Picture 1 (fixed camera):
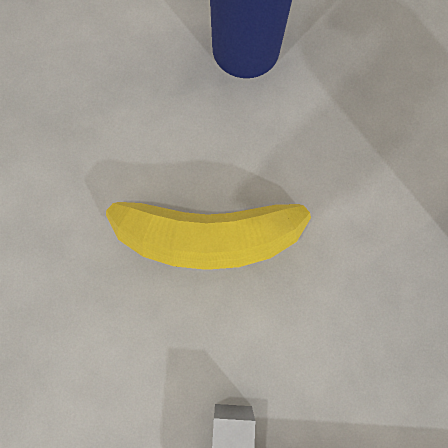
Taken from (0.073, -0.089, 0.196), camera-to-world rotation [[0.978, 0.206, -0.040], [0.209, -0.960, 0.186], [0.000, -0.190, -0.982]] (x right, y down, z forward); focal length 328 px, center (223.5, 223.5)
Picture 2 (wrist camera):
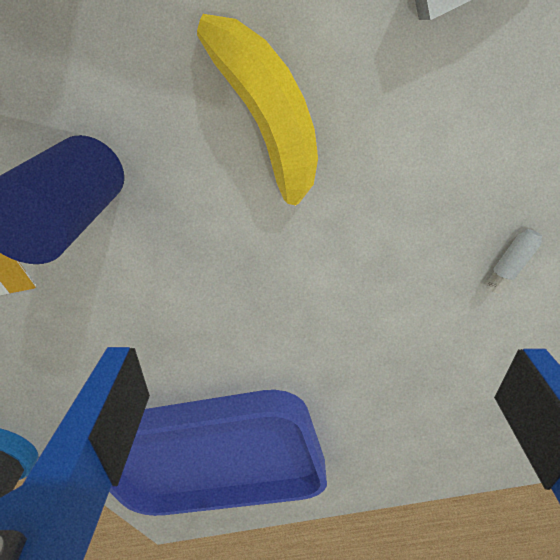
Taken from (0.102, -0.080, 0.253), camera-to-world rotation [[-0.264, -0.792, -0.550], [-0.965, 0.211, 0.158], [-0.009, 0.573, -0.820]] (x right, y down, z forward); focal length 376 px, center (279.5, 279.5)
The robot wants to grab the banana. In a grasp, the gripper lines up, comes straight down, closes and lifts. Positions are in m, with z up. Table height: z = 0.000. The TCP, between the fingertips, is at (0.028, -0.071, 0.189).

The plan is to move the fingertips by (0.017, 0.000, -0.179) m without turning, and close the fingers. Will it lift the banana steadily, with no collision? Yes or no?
Yes

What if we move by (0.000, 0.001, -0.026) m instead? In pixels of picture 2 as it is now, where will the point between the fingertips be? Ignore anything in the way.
(311, 308)

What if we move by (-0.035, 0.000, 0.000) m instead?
(346, 449)

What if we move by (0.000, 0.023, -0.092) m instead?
(258, 226)

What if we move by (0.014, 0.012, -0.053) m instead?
(269, 235)

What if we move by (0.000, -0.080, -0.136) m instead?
(454, 141)

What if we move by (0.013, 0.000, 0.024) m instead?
(320, 430)

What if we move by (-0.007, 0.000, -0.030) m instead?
(319, 315)

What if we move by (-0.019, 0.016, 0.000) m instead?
(281, 427)
